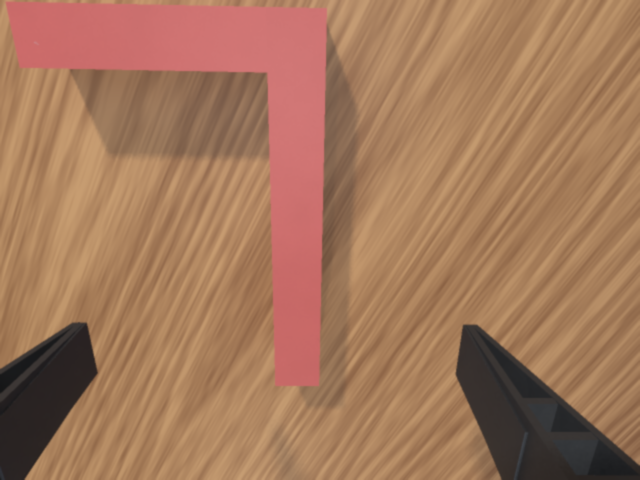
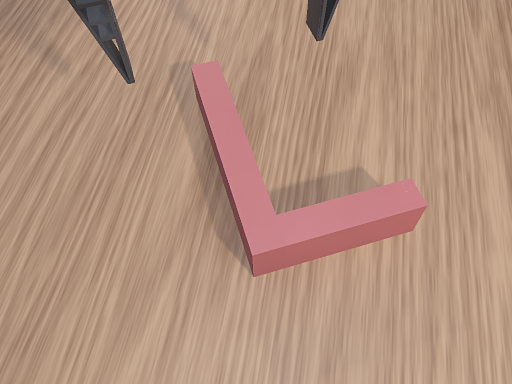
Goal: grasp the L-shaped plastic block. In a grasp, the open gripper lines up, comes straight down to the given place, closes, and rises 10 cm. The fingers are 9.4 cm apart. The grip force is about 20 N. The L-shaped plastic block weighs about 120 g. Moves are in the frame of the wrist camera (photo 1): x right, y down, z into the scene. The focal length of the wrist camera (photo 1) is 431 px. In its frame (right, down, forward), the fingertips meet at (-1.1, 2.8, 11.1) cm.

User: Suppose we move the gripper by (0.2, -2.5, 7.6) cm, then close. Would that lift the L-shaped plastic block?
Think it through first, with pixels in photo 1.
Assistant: Open fingertips: (188, 247) and (406, 248)
Their height above the table: 1.2 cm
Way in: clear.
The fingers overlap it by 1.8 cm from their tips.
Width at the pads: 1.8 cm
Once gripped, the pads press on it head-on.
Weight: about 120 g
Center of mass: (252, 159), 4.2 cm horizontally from the middle of where it's gripped
The pads can hold that.
Answer: Yes

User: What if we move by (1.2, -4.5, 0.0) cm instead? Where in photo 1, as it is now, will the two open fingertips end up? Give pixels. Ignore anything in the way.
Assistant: (141, 173) and (507, 177)

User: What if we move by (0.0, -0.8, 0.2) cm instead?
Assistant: (96, 316) and (456, 318)

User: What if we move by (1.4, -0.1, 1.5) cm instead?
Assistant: (168, 330) and (491, 332)

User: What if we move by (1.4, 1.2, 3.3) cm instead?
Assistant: (186, 358) and (467, 360)

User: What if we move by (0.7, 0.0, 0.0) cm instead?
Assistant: (120, 349) and (486, 351)

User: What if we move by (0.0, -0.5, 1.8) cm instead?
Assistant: (124, 317) and (439, 319)
